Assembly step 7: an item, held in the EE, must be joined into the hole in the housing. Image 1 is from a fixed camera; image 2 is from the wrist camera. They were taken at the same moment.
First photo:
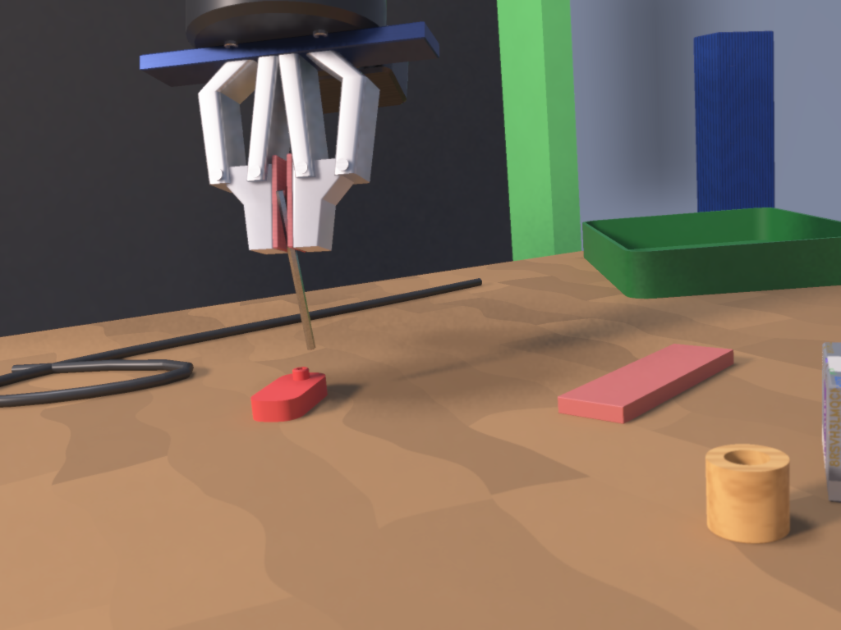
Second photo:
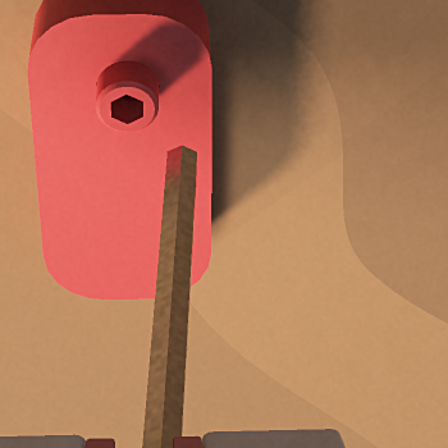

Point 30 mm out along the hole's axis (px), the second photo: (120,341)
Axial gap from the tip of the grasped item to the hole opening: 7.4 mm
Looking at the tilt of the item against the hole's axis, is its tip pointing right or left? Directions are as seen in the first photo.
Right
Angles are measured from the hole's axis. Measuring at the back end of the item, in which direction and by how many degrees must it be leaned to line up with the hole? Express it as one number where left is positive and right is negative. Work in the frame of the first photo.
-5°
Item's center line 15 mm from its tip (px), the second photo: (173,279)
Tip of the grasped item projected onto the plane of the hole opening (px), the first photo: (313,368)
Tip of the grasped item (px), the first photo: (311,348)
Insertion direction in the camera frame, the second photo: [-0.02, -0.51, 0.86]
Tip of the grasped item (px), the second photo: (182,156)
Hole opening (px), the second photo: (127,109)
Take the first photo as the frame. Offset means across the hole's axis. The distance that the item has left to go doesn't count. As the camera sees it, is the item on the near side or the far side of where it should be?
the near side
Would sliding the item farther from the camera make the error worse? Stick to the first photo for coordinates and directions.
No
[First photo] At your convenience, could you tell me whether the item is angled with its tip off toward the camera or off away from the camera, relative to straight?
Away
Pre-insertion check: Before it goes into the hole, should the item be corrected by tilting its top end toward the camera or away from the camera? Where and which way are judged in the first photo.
Its top end should be tilted 2° away from the camera.
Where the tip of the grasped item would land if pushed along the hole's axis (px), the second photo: (180,108)
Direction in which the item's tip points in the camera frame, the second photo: [0.05, -0.56, 0.83]
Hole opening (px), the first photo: (300,368)
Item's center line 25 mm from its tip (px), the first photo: (298,283)
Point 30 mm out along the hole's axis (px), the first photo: (291,289)
